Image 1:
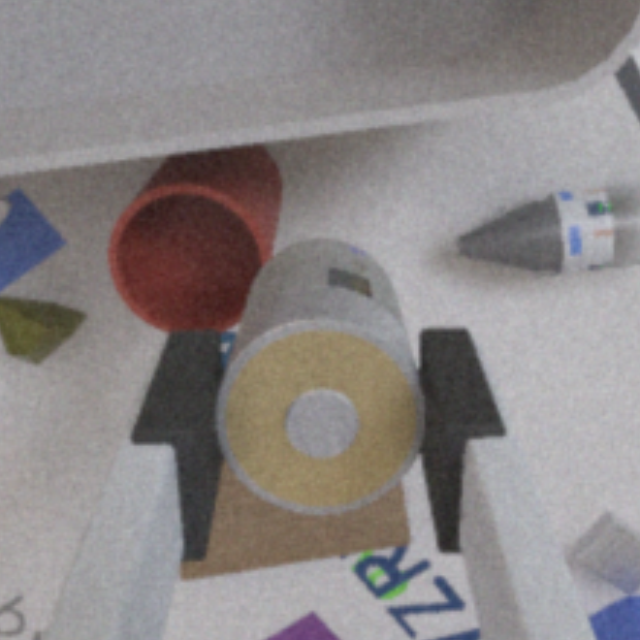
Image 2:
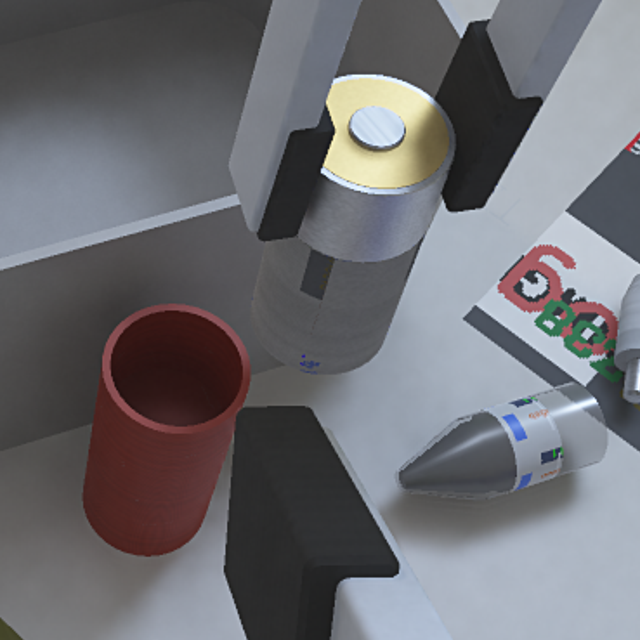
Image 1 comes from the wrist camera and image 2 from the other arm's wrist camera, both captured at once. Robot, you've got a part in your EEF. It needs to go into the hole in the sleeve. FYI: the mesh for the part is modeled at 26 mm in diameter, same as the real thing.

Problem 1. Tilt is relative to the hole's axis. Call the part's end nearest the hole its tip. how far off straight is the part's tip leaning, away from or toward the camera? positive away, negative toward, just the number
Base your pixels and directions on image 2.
-4°

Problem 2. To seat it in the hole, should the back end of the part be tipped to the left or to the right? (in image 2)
right

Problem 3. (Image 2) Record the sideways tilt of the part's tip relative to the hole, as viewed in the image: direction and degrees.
Right, 3°

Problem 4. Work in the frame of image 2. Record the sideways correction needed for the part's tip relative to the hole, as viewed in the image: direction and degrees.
Left, 3°

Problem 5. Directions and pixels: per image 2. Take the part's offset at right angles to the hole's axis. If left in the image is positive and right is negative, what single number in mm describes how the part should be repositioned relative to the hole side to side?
+23.2 mm

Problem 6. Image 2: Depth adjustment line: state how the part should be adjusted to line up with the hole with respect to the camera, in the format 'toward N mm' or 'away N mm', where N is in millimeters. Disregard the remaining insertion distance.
toward 9.4 mm
